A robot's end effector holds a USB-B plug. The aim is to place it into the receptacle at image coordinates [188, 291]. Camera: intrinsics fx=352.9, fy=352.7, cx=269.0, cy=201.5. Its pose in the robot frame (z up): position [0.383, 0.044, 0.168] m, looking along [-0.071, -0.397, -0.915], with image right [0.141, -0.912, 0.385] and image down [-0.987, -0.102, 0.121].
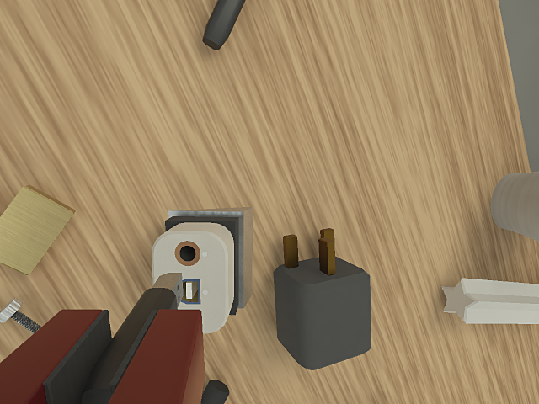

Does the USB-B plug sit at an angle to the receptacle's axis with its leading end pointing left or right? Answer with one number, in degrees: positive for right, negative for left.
-2
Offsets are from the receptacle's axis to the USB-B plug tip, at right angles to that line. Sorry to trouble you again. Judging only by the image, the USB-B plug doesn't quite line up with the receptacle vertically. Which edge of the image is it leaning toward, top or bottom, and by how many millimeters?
Top, 11 mm
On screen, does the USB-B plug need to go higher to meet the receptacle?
No
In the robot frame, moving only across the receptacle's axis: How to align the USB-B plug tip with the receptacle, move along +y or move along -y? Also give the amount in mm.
-y, 2 mm
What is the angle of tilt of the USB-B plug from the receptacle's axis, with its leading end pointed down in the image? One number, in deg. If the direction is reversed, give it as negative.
-8
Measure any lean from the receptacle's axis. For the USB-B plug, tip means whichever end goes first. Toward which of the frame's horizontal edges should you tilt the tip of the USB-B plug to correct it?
Toward the bottom edge
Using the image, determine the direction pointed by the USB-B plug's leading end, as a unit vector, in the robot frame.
[0.18, -0.36, -0.92]
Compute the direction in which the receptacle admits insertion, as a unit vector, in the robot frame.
[0.06, -0.41, -0.91]
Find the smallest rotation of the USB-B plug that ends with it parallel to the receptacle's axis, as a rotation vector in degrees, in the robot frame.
[-3, 7, -3]
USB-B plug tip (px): (171, 283)
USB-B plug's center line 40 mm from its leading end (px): (121, 372)
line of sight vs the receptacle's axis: 26 deg
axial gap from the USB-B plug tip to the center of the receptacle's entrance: 20 mm
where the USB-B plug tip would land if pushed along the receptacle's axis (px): (187, 264)
